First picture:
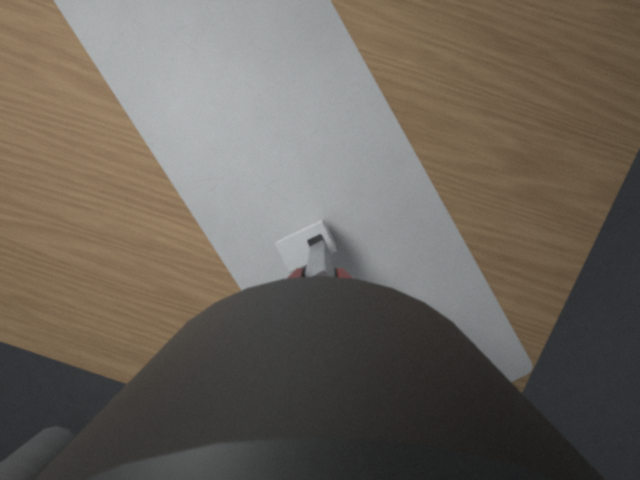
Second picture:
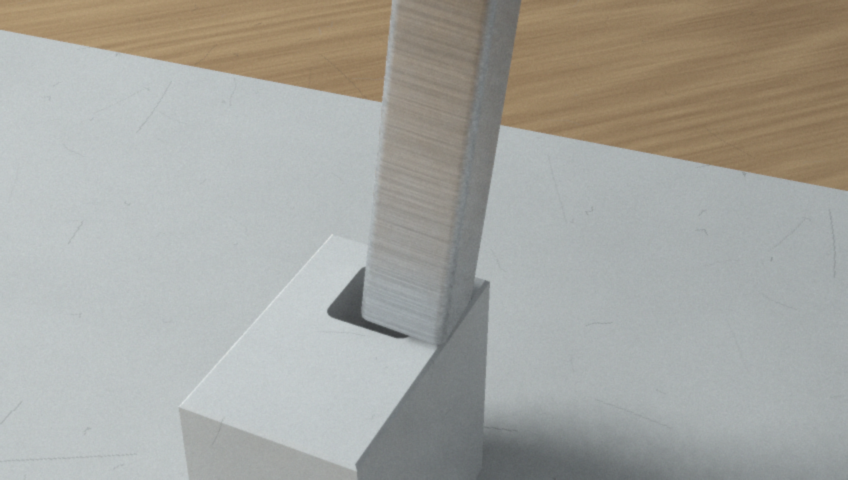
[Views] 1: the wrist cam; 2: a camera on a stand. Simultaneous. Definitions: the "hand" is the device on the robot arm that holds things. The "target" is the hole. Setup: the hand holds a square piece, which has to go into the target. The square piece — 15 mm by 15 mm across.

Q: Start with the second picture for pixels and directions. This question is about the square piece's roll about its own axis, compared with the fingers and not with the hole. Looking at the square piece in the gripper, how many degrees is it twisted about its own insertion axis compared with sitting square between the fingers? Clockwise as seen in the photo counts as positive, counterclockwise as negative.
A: -28°
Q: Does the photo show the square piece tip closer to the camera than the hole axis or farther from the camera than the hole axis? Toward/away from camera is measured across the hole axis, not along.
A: closer
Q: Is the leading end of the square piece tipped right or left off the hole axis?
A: left
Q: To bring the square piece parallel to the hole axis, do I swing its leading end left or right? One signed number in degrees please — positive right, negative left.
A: 6
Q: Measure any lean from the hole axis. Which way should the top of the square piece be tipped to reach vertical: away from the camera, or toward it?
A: away
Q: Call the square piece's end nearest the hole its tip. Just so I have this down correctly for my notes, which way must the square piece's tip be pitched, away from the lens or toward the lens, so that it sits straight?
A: Toward
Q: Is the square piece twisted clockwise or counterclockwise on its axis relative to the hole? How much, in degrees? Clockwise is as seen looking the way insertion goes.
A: 3° counterclockwise
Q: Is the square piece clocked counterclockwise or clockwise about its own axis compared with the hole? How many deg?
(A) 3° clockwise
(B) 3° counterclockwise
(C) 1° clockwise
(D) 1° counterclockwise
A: B
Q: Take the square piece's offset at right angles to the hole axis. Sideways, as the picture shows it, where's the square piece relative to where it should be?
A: Too far right
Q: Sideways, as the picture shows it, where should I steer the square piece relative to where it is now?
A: Further left
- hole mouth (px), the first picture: (317, 244)
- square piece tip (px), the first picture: (320, 250)
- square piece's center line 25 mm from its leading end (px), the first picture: (320, 258)
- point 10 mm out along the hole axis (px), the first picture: (316, 245)
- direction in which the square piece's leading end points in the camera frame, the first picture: [0.00, -0.21, 0.98]
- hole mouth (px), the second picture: (385, 300)
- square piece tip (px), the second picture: (417, 304)
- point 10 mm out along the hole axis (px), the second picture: (384, 253)
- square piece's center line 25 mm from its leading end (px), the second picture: (433, 185)
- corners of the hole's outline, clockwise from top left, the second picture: (365, 262), (446, 287), (406, 341), (322, 314)
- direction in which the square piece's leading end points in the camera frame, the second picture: [-0.10, 0.77, 0.63]
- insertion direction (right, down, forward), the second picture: [-0.01, 0.80, 0.60]
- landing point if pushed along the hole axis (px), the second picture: (416, 311)
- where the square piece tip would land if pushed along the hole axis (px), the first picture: (320, 250)
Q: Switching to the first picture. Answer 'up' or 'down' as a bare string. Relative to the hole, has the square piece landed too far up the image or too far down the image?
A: down
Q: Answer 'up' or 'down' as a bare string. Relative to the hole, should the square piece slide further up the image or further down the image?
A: up
